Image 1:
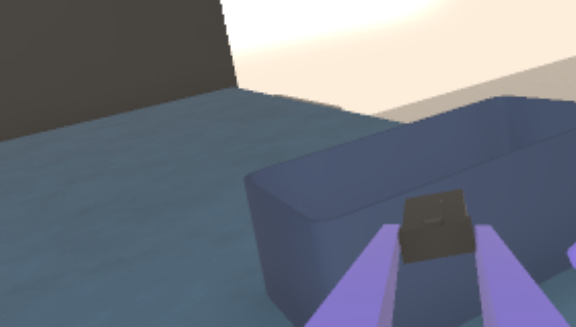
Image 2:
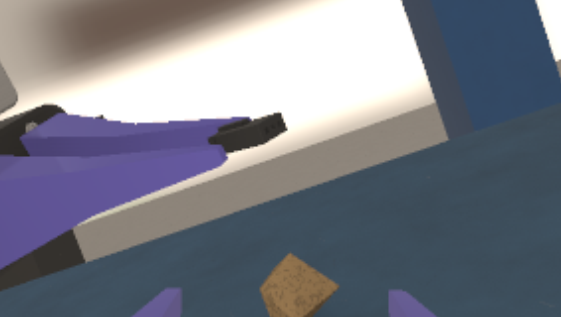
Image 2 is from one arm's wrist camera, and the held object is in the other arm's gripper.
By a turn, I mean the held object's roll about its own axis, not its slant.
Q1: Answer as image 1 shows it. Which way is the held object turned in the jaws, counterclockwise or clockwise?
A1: Counterclockwise

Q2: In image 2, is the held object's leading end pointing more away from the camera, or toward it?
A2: Toward

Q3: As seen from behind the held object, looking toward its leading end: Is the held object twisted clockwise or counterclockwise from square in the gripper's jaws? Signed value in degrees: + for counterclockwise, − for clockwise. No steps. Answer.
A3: +11

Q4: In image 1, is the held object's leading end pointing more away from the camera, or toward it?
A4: Away
